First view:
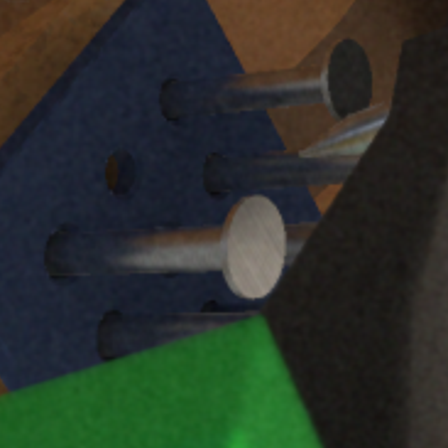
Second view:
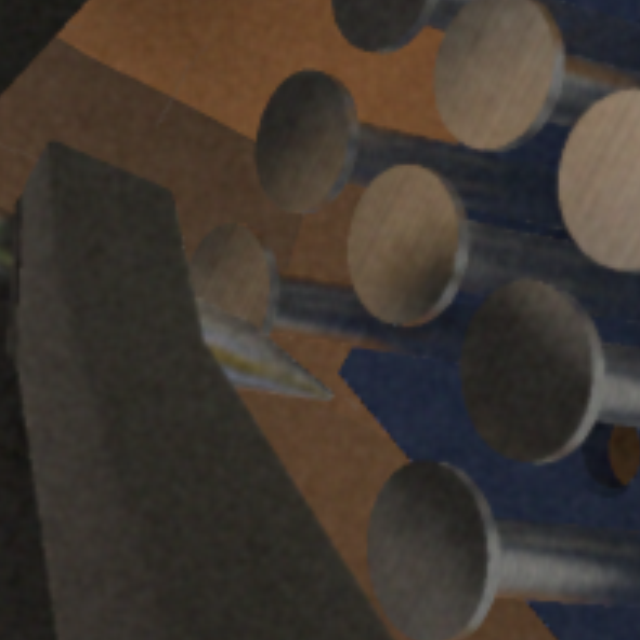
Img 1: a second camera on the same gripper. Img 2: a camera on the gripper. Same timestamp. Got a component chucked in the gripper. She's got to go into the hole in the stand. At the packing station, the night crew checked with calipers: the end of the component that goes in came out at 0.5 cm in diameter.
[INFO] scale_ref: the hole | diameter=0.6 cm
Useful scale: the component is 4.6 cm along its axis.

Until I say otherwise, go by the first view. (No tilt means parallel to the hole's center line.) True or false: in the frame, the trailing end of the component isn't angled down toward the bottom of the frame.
True

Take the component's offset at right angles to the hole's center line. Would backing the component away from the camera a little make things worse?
Yes

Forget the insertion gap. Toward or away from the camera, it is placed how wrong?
Too far away from the camera

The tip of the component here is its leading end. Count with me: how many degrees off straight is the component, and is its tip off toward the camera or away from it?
22 degrees, toward the camera.

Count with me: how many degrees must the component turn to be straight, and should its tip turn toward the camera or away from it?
22 degrees, away from the camera.
